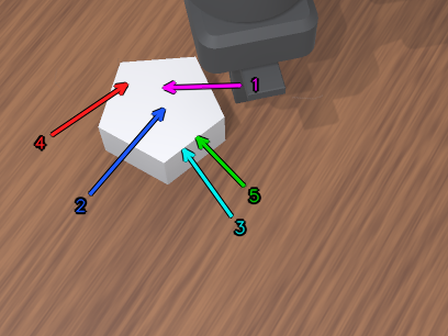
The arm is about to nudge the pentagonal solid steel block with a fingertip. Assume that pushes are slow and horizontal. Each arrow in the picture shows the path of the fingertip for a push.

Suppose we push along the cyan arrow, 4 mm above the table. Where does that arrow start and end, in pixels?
From (231, 215) to (184, 150)

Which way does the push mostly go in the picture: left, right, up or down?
up

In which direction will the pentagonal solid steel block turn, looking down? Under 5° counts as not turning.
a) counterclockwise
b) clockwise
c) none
c
